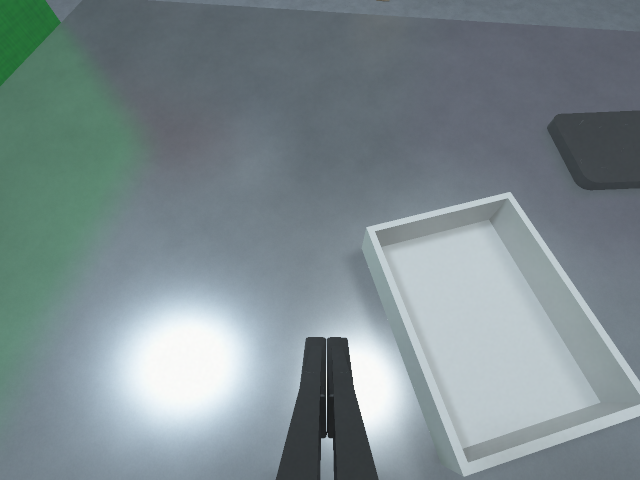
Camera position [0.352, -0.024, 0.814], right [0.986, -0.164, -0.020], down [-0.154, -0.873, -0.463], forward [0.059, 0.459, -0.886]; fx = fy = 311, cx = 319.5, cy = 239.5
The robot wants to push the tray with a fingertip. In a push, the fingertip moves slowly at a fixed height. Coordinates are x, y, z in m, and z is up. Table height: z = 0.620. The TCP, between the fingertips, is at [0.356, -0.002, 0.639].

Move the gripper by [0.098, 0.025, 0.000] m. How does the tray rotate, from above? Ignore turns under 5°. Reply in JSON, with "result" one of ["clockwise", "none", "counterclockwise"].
{"result": "clockwise"}
